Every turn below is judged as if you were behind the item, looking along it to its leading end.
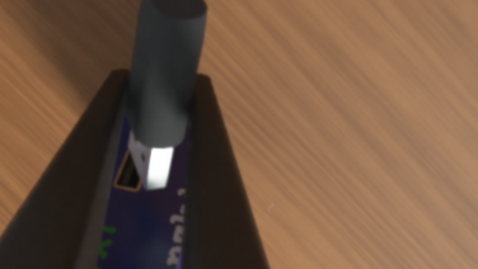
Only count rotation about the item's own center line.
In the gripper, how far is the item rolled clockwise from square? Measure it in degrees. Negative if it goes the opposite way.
-24
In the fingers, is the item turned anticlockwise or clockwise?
anticlockwise
